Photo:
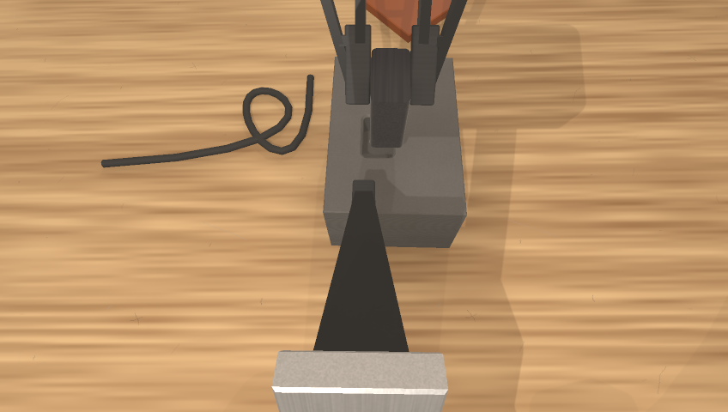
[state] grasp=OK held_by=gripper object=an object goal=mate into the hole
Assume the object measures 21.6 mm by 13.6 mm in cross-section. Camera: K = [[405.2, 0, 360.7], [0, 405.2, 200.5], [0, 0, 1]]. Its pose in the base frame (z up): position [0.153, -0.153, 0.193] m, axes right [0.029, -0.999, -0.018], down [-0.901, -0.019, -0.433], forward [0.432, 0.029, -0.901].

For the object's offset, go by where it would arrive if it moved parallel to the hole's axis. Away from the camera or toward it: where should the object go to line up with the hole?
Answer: Away from it
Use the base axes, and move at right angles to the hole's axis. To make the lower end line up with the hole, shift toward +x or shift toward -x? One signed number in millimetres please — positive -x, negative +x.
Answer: -3.0
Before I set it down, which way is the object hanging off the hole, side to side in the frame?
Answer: Right
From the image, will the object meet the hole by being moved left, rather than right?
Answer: Yes
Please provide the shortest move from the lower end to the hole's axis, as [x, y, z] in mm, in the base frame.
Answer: [3.0, 3.3, 0.0]
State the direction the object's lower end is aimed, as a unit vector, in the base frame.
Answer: [0.12, 0.01, -0.99]
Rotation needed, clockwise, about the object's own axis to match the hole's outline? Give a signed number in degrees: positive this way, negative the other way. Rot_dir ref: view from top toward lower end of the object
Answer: 0
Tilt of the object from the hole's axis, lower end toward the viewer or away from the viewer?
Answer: Away
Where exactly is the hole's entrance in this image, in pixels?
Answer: (378, 135)
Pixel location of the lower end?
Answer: (386, 124)
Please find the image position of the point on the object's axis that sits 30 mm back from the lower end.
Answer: (390, 81)
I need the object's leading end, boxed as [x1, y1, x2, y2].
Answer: [369, 101, 402, 147]
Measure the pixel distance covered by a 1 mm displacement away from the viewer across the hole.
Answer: 1.9
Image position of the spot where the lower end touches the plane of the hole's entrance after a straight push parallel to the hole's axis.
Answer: (385, 141)
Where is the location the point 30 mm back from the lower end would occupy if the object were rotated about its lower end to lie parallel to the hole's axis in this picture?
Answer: (389, 72)
